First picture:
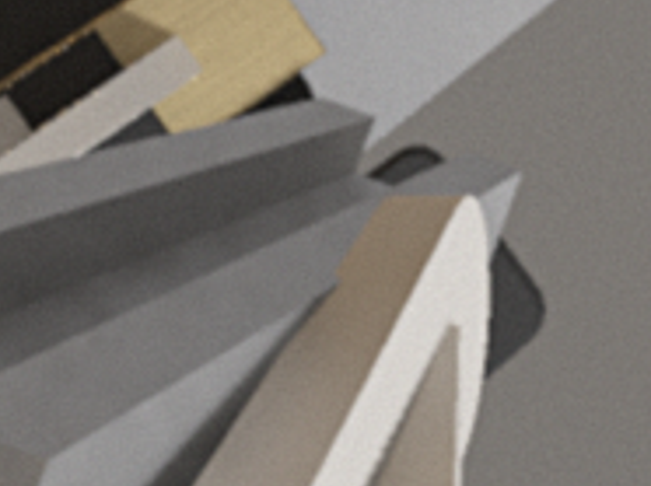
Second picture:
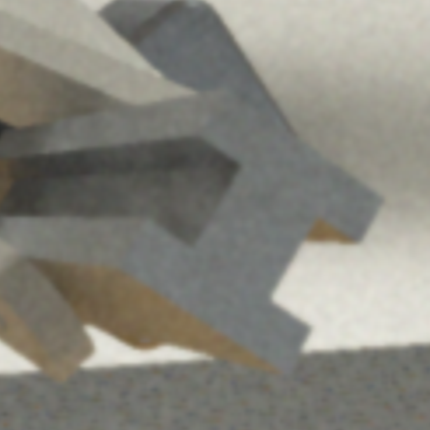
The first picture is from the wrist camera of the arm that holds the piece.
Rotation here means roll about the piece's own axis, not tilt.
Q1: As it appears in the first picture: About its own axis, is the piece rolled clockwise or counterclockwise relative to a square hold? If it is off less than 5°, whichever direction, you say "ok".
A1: Clockwise
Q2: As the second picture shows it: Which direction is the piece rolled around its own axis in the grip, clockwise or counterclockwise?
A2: Counterclockwise
